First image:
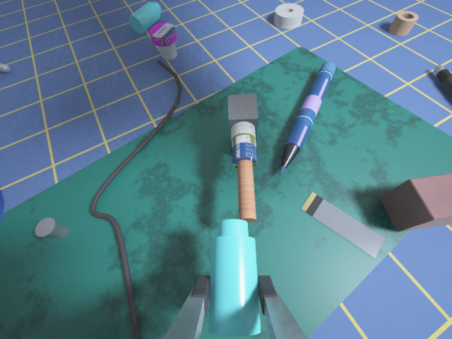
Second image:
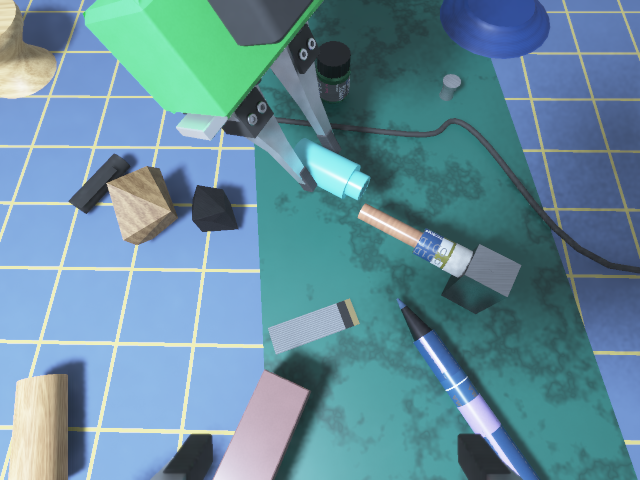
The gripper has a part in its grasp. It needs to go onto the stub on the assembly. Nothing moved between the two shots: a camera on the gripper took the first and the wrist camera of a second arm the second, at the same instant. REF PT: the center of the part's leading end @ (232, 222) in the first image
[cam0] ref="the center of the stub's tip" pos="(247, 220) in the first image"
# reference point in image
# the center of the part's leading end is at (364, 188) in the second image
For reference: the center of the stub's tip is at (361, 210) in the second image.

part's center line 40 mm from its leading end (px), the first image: (234, 308)
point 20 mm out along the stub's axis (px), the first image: (249, 255)
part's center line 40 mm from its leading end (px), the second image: (309, 160)
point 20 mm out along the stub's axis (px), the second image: (334, 196)
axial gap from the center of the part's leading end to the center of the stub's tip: 4 mm
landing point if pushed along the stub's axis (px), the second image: (370, 191)
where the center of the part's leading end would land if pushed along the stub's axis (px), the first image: (232, 215)

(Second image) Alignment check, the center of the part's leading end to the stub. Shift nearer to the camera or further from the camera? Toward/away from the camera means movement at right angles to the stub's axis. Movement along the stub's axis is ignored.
further

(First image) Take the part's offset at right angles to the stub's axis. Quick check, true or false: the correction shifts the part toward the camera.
False

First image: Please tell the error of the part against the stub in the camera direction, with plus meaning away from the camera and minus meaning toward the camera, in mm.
-11 mm

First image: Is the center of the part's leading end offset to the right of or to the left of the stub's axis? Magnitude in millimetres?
left, 9 mm

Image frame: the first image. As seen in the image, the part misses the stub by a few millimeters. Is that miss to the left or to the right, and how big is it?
To the left, 9 mm
